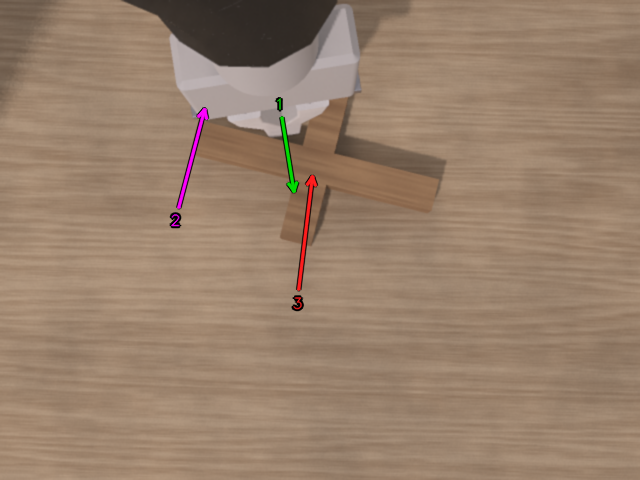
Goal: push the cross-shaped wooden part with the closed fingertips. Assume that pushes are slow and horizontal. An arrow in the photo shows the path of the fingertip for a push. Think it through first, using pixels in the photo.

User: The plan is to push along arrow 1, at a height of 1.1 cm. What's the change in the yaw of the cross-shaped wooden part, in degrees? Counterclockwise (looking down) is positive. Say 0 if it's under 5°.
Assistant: Center of mass: [314, 167]
Path: [281, 117] to [293, 191]
Looking along the push, its line passes 1.5 cm right of the center of mass.
Pushing on the right turns it counterclockwise.
Answer: 28
